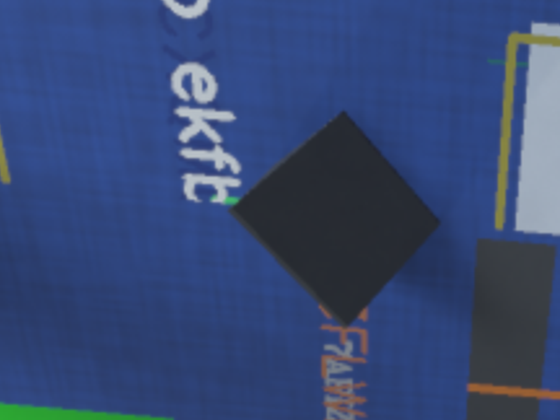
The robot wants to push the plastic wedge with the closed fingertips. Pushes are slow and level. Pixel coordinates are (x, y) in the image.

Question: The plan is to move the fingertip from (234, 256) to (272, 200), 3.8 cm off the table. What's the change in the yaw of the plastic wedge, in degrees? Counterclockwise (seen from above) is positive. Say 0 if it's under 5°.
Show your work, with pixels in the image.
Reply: In the image, it goes mostly up.
The center of mass is at (338, 216). Projected to the push's height, it's at (321, 241).
The push's line passes left of the center of mass.
Pushing up, left of the center of mass, turns it clockwise.
Answer: -29
